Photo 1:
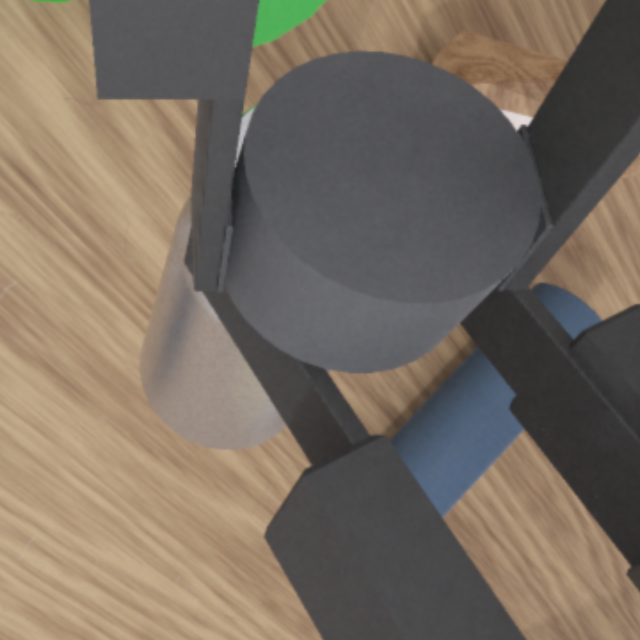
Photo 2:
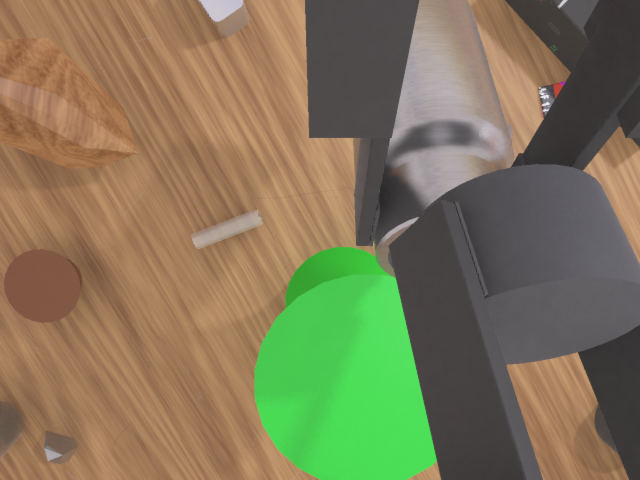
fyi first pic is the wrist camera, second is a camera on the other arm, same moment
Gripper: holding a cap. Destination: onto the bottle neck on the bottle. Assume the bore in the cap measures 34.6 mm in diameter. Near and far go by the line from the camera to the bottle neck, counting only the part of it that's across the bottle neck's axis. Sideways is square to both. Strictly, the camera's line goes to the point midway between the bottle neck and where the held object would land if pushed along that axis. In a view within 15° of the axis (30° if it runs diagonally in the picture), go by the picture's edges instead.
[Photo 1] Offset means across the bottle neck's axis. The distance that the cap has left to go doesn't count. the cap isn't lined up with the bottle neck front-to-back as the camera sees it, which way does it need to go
back, away from the camera

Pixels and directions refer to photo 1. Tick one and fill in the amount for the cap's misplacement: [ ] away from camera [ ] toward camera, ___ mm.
Toward camera, 15.7 mm

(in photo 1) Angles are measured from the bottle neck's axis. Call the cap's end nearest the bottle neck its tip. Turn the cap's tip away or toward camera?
toward

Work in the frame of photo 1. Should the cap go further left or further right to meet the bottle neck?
left
